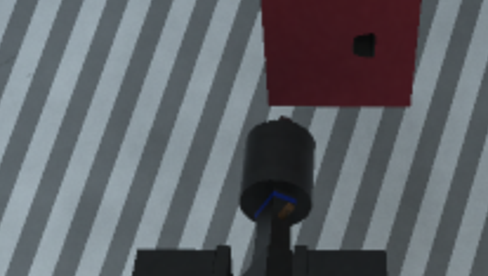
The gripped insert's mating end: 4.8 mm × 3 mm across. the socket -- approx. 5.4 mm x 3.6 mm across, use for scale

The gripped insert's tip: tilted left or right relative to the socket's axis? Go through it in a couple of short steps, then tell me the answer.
Tip at [282, 120]
20 mm back along its center line: [274, 215]
If it were straight, that would be at [279, 219]
The difference has a component of 4.6 px left
At about 6.48 px/mm, that's 4.6 / 6.48 = 0.7 mm
Its rear end leans asin(0.7 / 20) = 2° that way, so its tip points right
Answer: right
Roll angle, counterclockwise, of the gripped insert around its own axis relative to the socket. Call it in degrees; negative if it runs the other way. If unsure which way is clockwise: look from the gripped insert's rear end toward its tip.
-29
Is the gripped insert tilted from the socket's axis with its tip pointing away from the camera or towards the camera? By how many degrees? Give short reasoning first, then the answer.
If it were straight, the gripped insert would be seen about 48° from end-on
It's seen about 46° from end-on
Its rear end leans 48 - 46 = 2° towards the camera, so its tip points away from the camera
Answer: 2° away
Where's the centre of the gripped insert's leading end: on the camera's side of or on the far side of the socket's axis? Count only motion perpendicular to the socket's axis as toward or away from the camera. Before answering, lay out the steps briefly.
Tip at [282, 120], socket at [364, 45]
Gap along the axis ≈ 8.8 mm
Pushed straight in, it lands at [283, 80]
Its miss has a component of 35.4 px away from the camera
Scale that way ≈ 4.43 px/mm
Offset = 35.4 / 4.43 = 8.0 mm
Answer: far side
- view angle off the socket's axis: 44°
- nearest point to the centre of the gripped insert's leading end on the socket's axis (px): [365, 86]
